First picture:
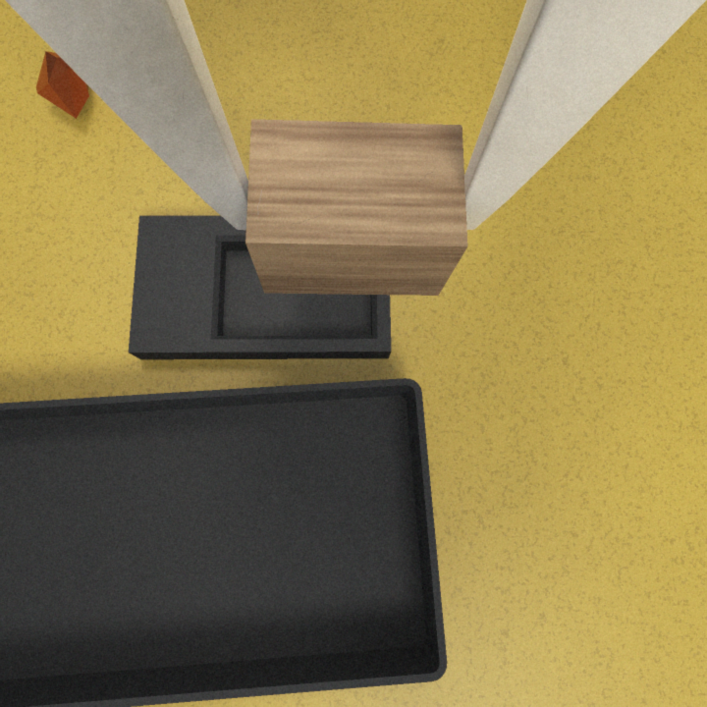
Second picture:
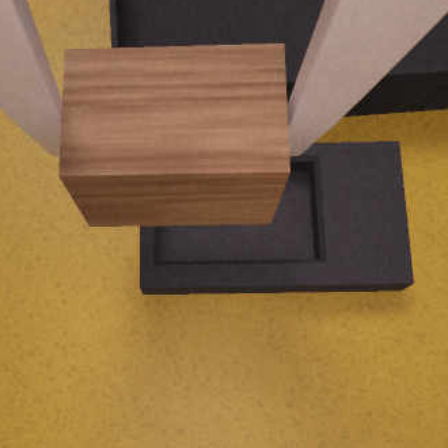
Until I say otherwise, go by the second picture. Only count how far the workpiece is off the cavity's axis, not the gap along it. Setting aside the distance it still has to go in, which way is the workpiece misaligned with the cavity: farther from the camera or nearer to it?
Nearer

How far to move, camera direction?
4 mm away from the camera.

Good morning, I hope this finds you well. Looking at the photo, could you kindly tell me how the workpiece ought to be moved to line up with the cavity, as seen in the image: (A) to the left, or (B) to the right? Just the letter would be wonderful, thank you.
B
